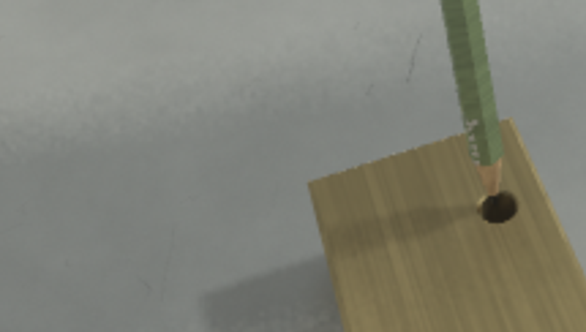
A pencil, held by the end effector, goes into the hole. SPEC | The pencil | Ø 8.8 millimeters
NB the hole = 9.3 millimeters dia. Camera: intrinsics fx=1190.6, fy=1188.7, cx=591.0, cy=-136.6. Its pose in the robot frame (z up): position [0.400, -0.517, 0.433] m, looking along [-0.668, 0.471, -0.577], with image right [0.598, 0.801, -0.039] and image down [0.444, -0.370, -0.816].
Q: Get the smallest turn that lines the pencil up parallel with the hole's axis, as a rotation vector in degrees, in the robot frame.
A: [0, 5, 0]

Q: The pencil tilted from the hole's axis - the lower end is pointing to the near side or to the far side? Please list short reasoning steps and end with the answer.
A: If it were straight, the pencil would be seen about 39° from end-on
It's seen about 44° from end-on
Its top leans 44 - 39 = 5° to the far side, so its lower end points to the near side
Answer: Near side

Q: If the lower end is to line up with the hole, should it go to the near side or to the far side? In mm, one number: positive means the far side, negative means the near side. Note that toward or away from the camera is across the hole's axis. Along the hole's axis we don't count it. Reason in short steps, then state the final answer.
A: Lower end at (495, 204), hole at (498, 206)
Gap along the axis ≈ 0.2 mm
Pushed straight in, it lands at (495, 205)
Its miss has a component of 2.1 px to the far side
Scale that way ≈ 3.22 px/mm
Offset = 2.1 / 3.22 = 0.7 mm
Answer: -0.7

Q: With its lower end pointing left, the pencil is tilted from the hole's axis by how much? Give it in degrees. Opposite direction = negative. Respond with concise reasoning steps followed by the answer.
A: Lower end at (495, 204)
50 mm back along its center line: (467, 49)
If it were straight, that would be at (476, 59)
The difference has a component of 7.6 px left
At about 4.46 px/mm, that's 7.6 / 4.46 = 1.7 mm
Its top leans asin(1.7 / 50) = 2° that way, so its lower end points right
Answer: -2

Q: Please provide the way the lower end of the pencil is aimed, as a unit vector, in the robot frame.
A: [0.09, -0.01, -1.00]

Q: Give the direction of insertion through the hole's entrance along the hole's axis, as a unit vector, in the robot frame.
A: [0.00, 0.00, -1.00]
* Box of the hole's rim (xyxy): [479, 191, 516, 222]
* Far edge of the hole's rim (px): (496, 192)
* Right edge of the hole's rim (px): (516, 203)
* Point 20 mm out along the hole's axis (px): (491, 152)
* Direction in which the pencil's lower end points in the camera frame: [0.09, 0.85, 0.51]
